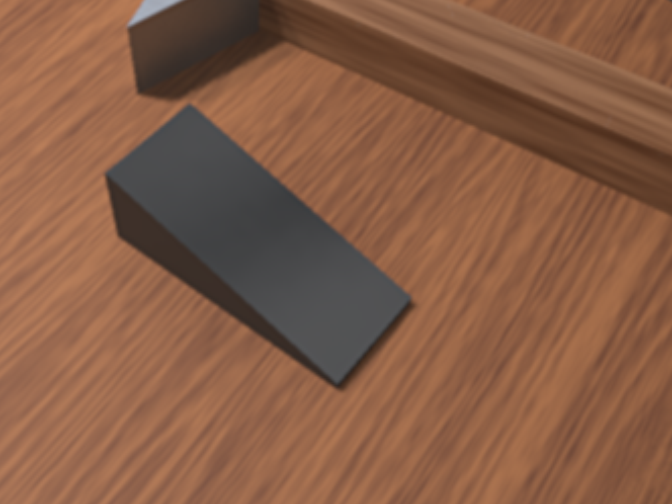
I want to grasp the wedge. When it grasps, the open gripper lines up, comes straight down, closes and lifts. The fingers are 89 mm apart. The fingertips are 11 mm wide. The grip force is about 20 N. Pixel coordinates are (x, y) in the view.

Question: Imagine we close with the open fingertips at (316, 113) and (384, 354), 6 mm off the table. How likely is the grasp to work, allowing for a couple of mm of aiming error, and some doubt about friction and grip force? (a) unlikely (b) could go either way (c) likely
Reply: a
